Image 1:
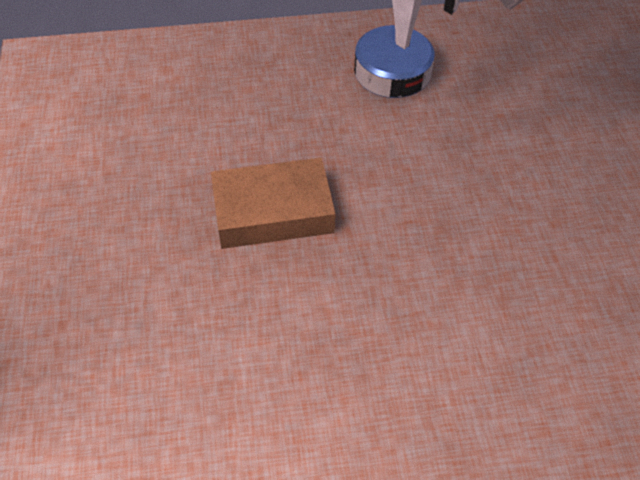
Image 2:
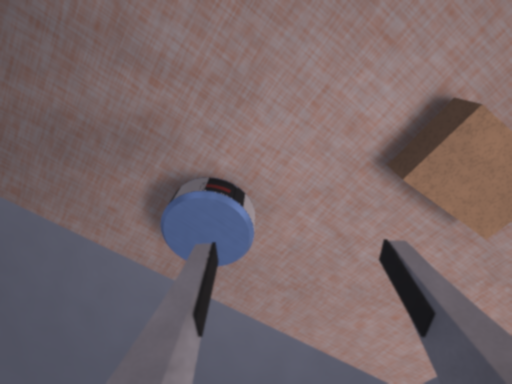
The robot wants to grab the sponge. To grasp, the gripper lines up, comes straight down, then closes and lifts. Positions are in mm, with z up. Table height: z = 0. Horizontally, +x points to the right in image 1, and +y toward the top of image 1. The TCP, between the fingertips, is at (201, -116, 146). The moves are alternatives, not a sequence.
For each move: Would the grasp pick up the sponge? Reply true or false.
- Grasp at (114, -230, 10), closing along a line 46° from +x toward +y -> false
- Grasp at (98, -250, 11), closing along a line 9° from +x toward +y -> false
